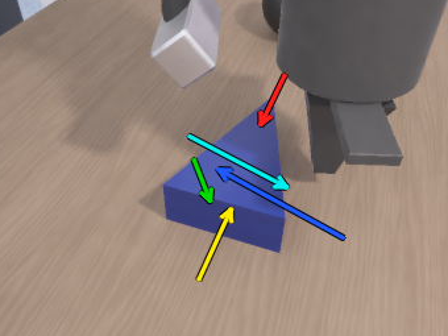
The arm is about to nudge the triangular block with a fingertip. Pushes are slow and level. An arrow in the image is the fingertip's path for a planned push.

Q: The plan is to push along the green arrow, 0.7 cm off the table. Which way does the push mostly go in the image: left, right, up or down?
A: down

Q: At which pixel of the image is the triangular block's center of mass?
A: [241, 176]

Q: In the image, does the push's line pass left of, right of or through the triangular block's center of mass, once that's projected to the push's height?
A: Left of it

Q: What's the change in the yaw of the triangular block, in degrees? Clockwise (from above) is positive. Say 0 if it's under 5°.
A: -30
